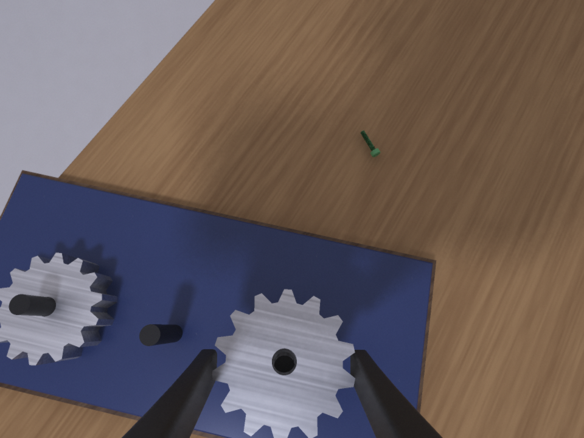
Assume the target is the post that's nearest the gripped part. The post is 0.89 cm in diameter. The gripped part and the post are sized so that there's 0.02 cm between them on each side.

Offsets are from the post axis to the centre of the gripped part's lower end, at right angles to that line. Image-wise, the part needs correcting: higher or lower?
Lower
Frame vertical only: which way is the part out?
Toward the top
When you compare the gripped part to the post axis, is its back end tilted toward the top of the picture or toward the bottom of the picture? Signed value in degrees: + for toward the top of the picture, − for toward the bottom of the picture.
3
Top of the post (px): (284, 366)
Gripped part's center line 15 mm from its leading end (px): (284, 361)
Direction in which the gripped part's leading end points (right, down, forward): [-0.02, 0.34, 0.94]
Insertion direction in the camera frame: [-0.02, 0.28, 0.96]
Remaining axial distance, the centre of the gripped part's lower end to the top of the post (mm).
Hard to tell from nearly end-on: roughly 0 to 14 mm. A side view would settle it.
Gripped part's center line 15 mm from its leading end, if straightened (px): (284, 364)
